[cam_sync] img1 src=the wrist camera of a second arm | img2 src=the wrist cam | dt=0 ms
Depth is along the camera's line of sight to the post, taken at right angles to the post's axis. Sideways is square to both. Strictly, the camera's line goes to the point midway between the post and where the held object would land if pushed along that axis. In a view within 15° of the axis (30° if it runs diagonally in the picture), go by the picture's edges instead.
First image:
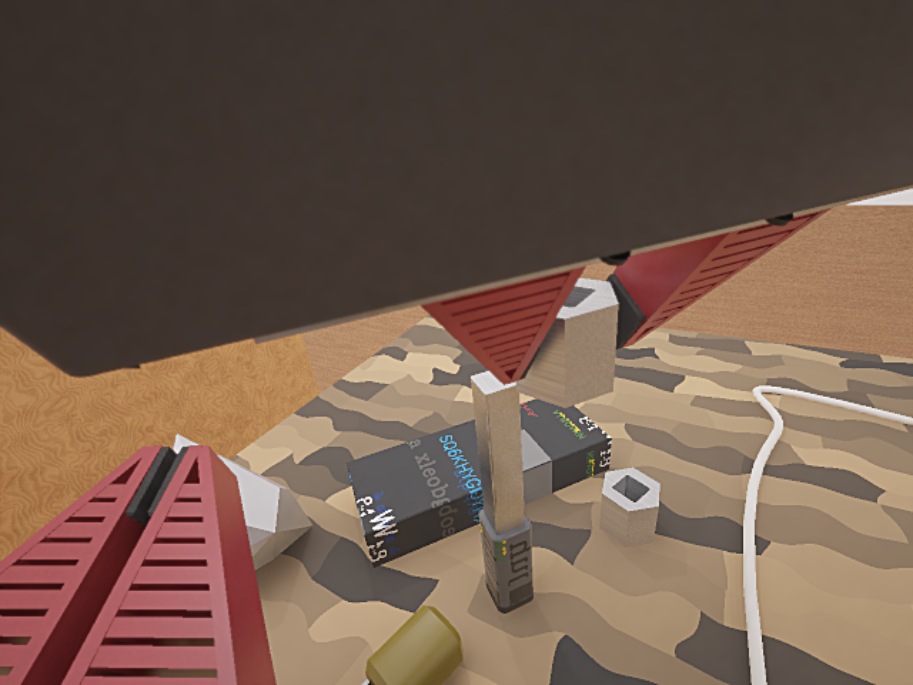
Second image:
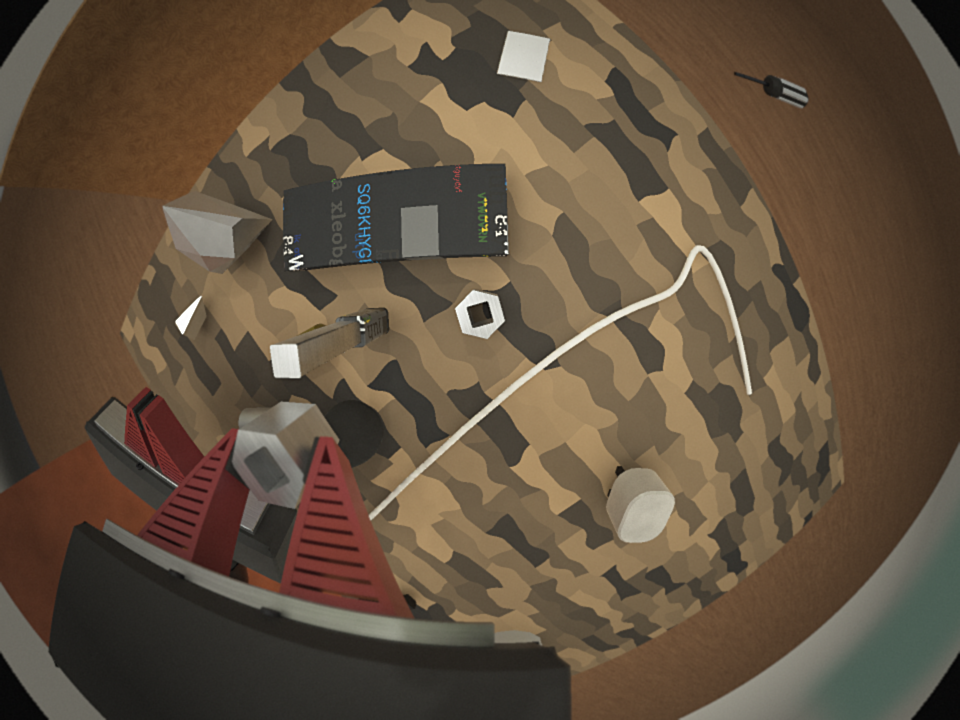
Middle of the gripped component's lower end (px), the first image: [562, 377]
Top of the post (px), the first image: [494, 380]
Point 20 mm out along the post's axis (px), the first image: [490, 326]
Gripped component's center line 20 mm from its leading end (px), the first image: [562, 313]
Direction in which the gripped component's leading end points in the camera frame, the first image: [0.11, 0.88, 0.46]
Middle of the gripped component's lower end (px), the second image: [304, 435]
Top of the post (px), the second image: [285, 361]
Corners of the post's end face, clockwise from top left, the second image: [269, 345], [296, 344], [301, 377], [274, 377]
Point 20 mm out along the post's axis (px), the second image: [254, 376]
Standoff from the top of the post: 11 mm
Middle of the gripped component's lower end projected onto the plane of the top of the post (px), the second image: [317, 423]
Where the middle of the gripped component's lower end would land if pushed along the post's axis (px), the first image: [562, 409]
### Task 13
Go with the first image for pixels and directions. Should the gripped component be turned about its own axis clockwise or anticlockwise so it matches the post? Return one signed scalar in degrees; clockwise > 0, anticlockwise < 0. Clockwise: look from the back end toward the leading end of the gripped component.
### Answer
29
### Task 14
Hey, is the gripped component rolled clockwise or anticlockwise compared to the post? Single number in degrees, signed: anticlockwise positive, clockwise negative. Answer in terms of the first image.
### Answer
29
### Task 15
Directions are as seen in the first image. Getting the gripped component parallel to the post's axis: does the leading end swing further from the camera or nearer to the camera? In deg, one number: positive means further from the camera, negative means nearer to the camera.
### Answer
0
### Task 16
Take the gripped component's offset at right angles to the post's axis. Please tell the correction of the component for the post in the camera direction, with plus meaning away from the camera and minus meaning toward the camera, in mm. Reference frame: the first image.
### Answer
+17 mm
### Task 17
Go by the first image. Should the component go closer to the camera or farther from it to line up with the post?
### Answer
Farther
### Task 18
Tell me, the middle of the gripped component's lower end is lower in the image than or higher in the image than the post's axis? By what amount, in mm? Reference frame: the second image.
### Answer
Lower, 27 mm
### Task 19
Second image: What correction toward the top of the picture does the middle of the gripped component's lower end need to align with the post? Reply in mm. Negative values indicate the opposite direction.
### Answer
27
